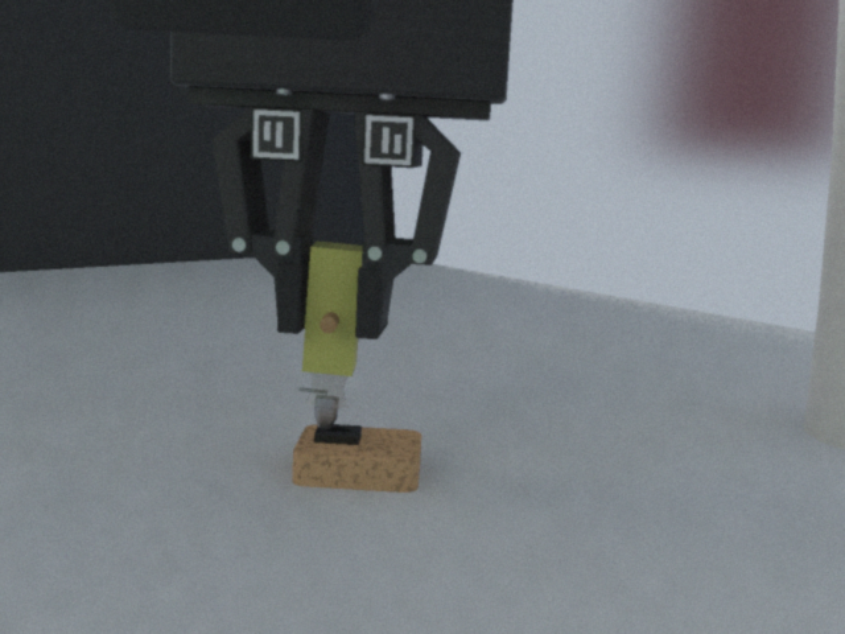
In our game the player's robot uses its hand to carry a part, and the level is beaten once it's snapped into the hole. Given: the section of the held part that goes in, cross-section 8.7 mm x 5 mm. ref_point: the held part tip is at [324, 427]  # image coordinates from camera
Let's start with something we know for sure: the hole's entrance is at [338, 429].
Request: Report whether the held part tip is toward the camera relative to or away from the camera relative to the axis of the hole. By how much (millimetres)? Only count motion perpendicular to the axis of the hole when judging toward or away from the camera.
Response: away, 0.6 mm

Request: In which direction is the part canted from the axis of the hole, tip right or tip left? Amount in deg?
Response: left, 3 degrees

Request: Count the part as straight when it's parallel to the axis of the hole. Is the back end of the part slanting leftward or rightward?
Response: It slants rightward.

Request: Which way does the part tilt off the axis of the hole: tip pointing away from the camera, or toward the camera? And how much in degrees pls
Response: away, 1 degree
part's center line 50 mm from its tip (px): [335, 293]
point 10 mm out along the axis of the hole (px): [339, 402]
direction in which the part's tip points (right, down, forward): [-0.10, 0.97, 0.21]
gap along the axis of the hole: 0.3 mm
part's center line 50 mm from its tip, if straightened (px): [329, 292]
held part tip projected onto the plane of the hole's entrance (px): [324, 428]
